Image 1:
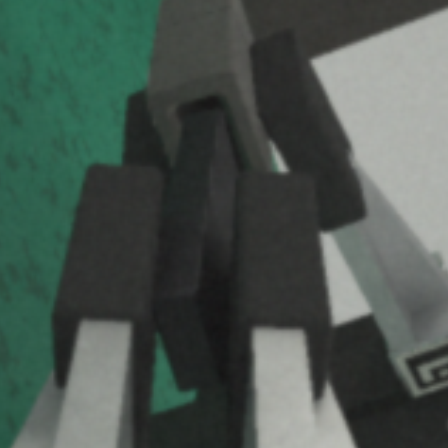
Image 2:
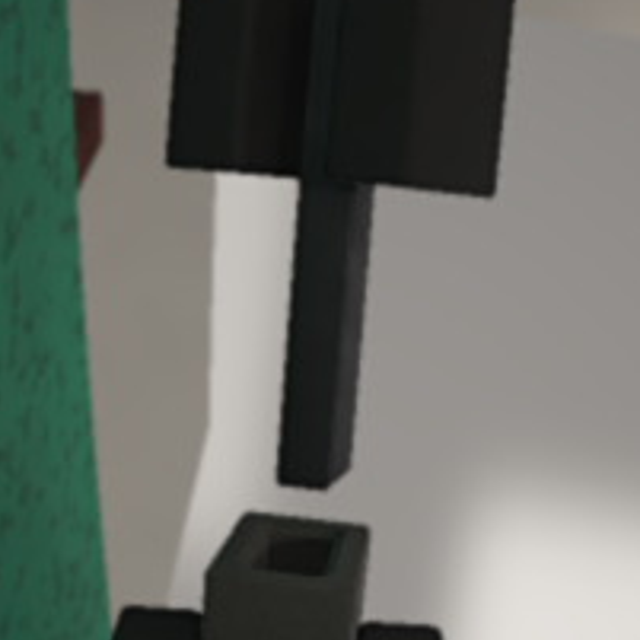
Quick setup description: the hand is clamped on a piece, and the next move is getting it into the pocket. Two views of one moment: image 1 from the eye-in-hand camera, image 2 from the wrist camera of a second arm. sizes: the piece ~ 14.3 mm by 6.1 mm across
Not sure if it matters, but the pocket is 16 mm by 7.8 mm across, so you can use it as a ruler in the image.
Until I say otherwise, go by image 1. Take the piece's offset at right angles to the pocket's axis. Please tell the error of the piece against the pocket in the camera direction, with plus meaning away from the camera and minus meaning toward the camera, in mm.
-2.7 mm
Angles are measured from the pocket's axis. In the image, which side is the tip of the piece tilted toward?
Right
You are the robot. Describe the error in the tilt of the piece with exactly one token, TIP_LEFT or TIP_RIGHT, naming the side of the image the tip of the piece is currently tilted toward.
TIP_RIGHT
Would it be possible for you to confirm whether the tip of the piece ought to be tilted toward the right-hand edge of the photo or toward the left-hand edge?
It ought to be tilted toward the left-hand edge.
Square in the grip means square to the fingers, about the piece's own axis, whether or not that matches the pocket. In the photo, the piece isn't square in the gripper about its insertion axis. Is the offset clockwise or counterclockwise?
Counterclockwise
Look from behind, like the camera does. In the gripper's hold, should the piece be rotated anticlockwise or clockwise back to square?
It should be rotated clockwise by 17 degrees.
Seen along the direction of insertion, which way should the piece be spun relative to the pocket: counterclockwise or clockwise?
It should be spun counterclockwise.
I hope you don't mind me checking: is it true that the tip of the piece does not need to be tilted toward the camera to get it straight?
No
